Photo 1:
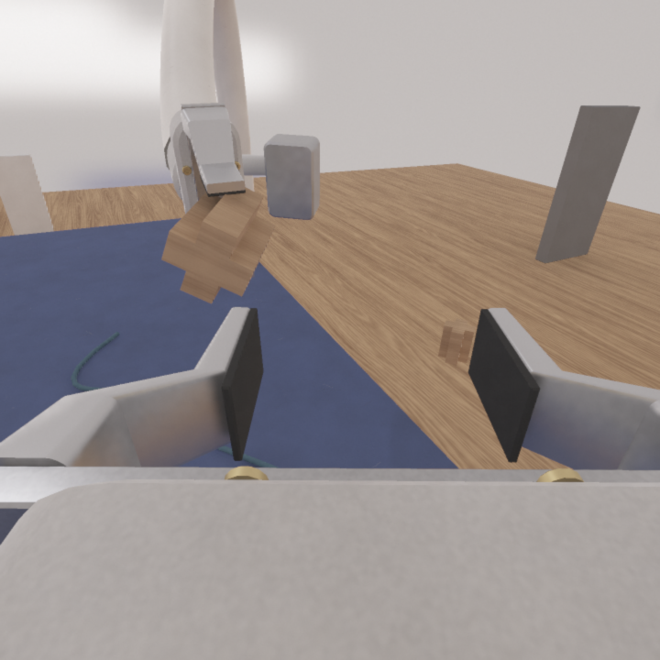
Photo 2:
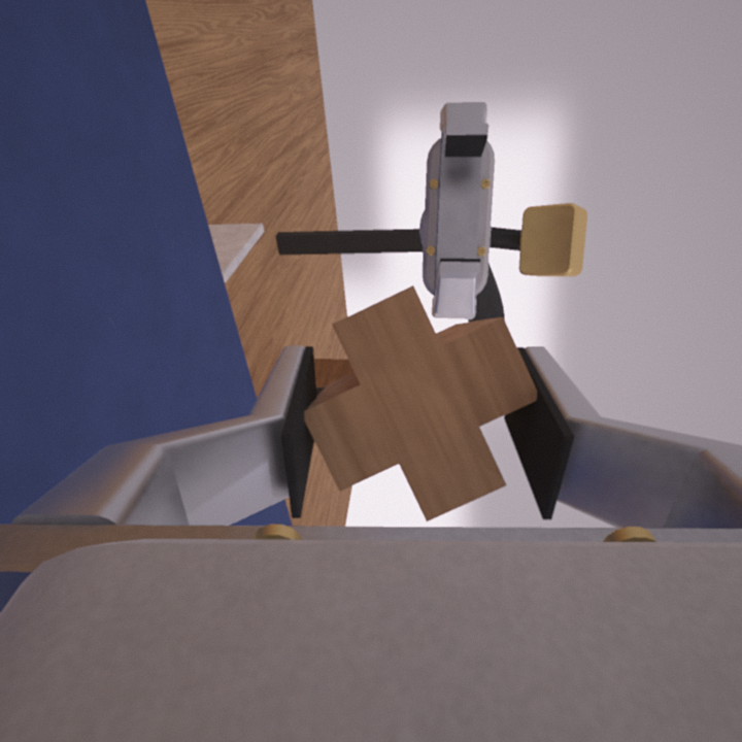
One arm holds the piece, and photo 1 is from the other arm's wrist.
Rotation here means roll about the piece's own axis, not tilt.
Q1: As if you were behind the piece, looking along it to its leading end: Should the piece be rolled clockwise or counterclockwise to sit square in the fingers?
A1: clockwise
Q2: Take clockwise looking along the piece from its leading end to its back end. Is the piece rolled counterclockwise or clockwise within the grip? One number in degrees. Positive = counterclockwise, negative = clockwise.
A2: -26
